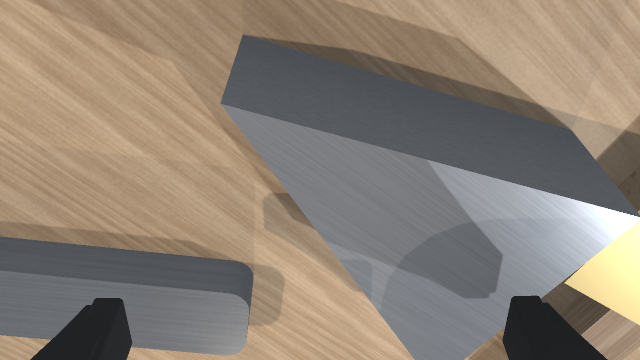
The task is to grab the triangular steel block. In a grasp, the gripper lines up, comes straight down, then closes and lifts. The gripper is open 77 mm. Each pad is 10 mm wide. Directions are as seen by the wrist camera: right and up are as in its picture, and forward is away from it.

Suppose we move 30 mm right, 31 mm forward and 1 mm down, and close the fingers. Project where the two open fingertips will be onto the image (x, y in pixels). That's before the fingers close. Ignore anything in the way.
[285, 297] and [588, 295]

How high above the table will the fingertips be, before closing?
22 mm

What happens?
It slips out of the fingers as they lift.

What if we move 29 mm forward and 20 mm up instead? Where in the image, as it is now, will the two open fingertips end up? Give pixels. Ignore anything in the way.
[166, 215] and [471, 214]

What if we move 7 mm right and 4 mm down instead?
[163, 342] and [540, 340]

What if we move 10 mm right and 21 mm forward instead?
[198, 301] and [521, 299]
